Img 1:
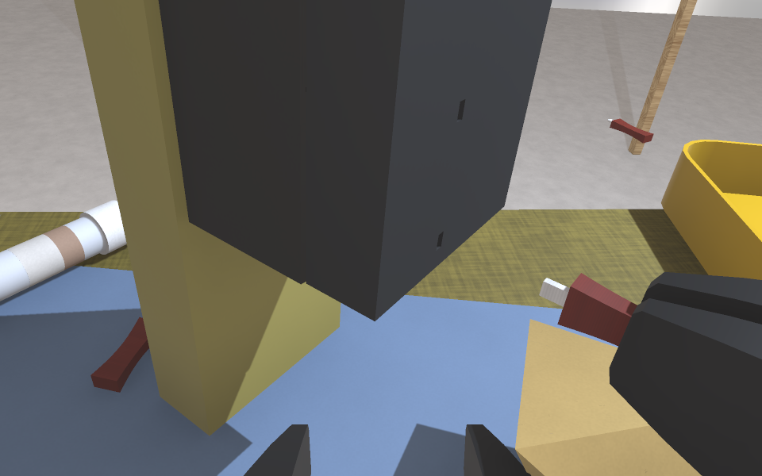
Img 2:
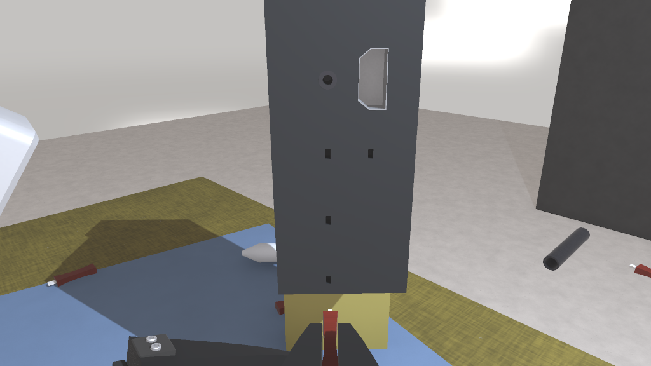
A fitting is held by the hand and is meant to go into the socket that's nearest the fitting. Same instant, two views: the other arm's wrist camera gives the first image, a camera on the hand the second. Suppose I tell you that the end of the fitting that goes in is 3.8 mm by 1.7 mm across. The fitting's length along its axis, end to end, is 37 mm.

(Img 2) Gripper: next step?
It's lined up and straight, so slide it straight in.

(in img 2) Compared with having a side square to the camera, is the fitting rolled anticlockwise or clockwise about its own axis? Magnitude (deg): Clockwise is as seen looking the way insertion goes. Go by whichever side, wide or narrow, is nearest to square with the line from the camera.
Unclear from this view: probably between 9.0° clockwise and 25.0° anticlockwise. I'd look again from closer, or from another side.

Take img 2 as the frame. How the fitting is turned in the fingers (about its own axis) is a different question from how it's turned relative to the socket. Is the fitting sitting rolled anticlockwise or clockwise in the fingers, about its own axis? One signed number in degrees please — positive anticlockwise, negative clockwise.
-1.0
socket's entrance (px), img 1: (439, 240)
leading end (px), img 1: (542, 286)
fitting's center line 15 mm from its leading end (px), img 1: (613, 319)
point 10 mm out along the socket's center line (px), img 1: (478, 258)
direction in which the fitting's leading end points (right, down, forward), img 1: [-0.80, -0.39, 0.47]
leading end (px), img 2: (330, 312)
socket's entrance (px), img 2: (328, 280)
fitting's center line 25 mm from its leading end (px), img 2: (330, 354)
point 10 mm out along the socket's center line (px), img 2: (328, 292)
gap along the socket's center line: 25 mm
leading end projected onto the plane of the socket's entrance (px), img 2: (328, 280)
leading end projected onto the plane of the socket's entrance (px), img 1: (440, 240)
